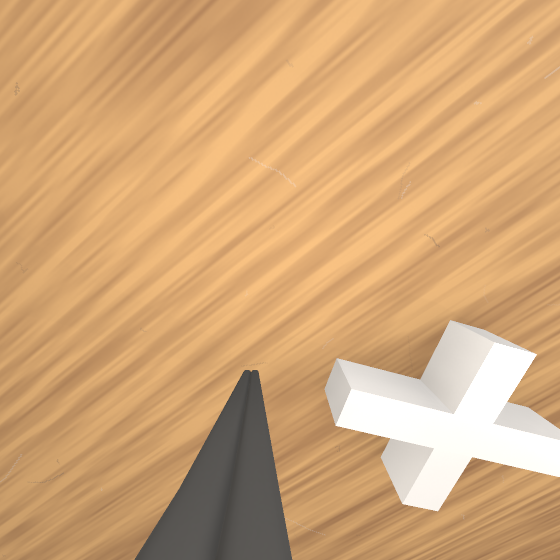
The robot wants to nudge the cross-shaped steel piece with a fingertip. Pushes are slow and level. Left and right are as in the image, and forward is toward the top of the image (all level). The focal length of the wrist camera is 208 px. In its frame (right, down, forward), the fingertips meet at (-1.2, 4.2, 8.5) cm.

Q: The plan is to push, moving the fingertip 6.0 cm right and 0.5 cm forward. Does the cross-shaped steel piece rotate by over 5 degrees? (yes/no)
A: yes
